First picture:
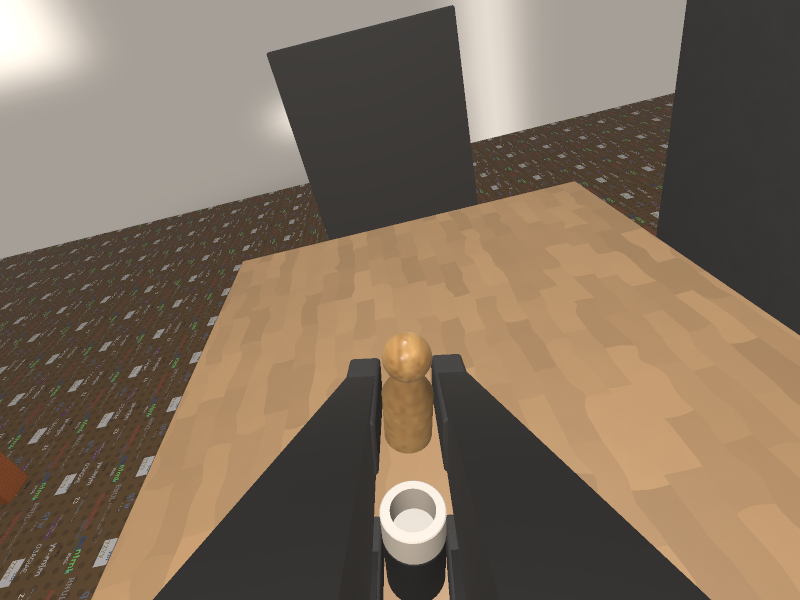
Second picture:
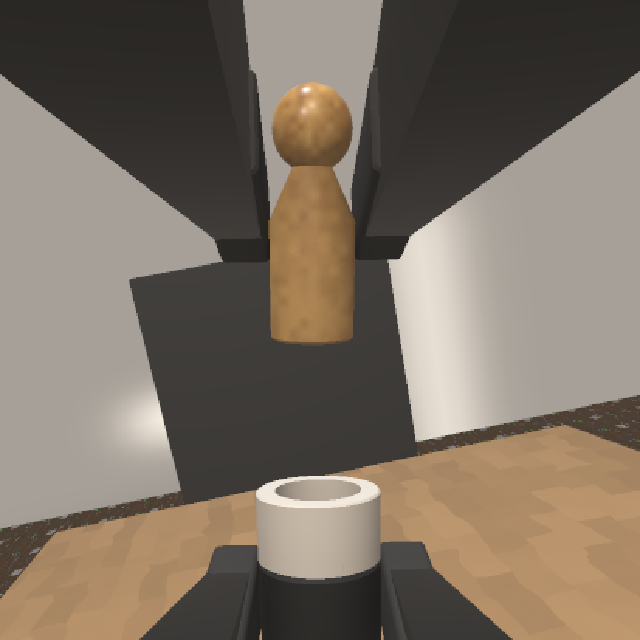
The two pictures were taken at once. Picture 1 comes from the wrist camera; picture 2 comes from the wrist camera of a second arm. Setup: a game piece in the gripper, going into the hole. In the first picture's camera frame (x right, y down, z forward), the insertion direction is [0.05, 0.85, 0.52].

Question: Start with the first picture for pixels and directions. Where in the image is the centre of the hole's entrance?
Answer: (412, 509)
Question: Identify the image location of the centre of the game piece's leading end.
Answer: (408, 432)
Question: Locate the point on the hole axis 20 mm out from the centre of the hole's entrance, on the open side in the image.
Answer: (411, 474)
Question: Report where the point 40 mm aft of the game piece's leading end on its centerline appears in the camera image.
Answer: (406, 351)
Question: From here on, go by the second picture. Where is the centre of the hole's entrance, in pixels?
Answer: (317, 489)
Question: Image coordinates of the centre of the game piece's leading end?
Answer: (312, 338)
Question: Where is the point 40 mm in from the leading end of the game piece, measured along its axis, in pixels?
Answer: (312, 114)
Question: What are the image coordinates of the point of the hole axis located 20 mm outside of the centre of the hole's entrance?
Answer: (315, 385)
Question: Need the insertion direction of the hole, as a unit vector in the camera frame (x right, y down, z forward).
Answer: [0.02, 0.98, 0.21]
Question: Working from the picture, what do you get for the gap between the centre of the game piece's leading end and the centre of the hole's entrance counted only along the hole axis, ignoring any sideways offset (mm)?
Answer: 28.5 mm
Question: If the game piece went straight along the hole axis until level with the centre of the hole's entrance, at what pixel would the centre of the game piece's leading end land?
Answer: (315, 477)
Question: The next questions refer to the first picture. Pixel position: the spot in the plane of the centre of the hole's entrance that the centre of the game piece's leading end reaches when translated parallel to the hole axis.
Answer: (411, 484)
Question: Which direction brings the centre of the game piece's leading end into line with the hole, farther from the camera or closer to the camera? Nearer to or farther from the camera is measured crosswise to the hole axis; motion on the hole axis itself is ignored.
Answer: Closer
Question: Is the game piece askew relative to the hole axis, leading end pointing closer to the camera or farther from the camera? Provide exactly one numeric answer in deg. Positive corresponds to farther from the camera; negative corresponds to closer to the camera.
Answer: 7
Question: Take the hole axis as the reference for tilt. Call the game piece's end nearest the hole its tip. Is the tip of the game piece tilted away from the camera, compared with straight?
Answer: Yes
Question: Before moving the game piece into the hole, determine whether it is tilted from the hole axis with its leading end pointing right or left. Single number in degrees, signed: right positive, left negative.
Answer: -1
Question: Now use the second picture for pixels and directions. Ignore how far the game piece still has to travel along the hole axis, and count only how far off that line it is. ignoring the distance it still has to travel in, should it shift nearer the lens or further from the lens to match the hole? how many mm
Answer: nearer the lens, 10.1 mm
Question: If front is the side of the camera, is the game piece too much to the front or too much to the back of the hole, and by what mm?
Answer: Too much to the back, 10.1 mm.
